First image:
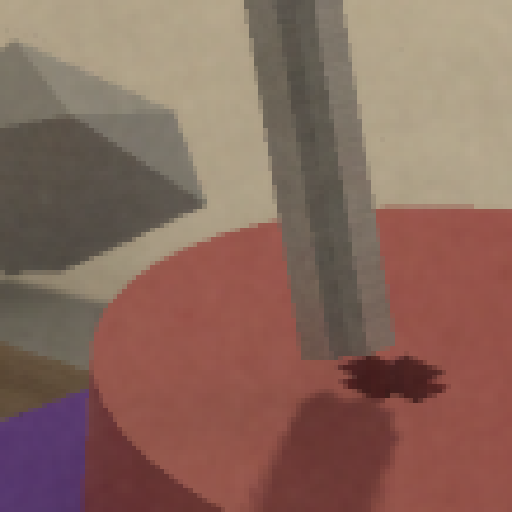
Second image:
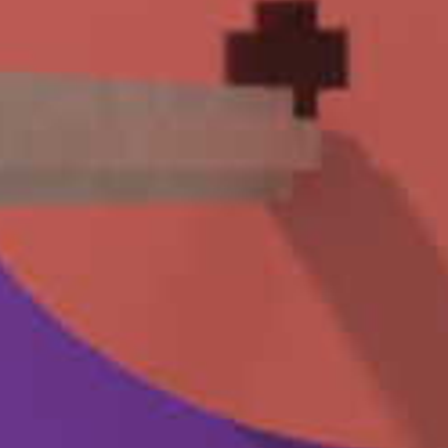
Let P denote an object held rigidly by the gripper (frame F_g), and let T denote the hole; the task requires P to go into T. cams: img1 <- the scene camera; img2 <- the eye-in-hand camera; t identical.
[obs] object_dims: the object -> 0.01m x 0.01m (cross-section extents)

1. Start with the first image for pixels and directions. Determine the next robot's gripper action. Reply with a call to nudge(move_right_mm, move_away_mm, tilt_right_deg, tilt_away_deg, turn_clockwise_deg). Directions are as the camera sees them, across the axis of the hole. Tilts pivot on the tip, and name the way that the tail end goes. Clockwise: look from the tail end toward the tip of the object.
nudge(5.2, 5.8, 15, -14, -1)
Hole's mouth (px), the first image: (392, 377)
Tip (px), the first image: (347, 349)
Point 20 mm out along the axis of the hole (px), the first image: (411, 207)
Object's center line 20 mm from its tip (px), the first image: (318, 165)
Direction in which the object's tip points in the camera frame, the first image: [0.15, 0.98, 0.09]
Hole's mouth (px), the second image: (286, 61)
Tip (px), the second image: (270, 145)
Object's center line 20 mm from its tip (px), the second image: (149, 142)
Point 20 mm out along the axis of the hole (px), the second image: (246, 53)
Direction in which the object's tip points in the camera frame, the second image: [0.66, -0.02, 0.76]
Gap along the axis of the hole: 5 mm
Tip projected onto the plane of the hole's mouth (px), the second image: (280, 144)
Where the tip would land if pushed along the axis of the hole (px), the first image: (343, 394)
